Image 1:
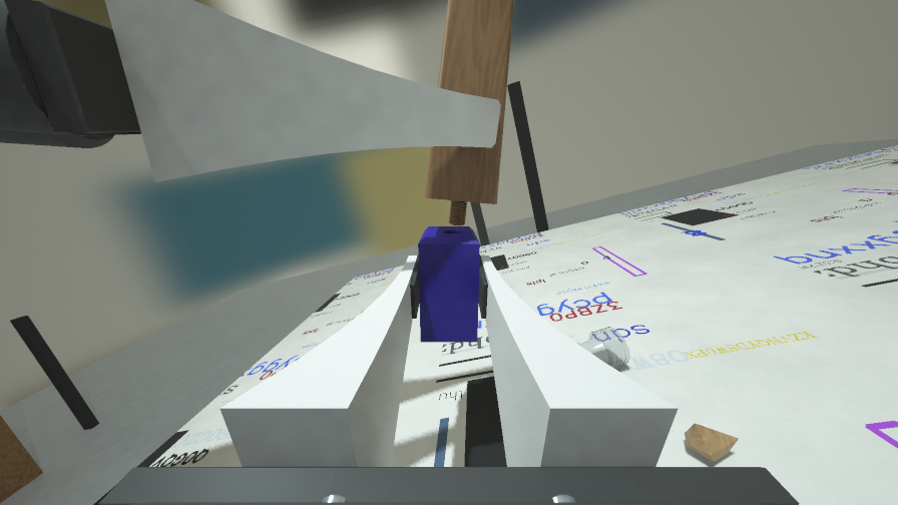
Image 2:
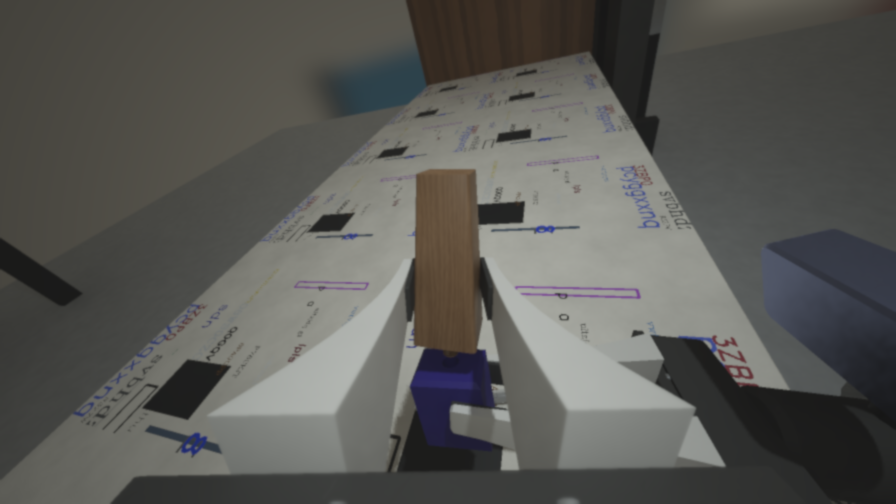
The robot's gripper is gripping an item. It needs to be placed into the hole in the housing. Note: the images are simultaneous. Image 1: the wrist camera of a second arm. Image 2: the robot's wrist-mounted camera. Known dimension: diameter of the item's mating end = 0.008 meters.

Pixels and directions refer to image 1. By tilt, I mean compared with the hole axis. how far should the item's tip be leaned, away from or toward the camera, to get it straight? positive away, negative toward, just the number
-8°
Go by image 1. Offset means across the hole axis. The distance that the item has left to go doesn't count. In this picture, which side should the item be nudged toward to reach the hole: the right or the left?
It should be nudged toward the left.
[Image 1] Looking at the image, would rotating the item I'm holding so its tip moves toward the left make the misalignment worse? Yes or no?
Yes
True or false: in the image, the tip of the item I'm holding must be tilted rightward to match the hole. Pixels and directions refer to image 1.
True
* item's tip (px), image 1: [456, 223]
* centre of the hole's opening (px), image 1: [453, 231]
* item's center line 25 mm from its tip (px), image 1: [462, 169]
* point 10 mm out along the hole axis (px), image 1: [453, 210]
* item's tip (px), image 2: [450, 352]
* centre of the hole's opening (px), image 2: [450, 361]
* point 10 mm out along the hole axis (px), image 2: [447, 346]
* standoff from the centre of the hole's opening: 4 mm
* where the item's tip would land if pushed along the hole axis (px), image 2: [451, 358]
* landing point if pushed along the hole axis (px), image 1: [456, 232]
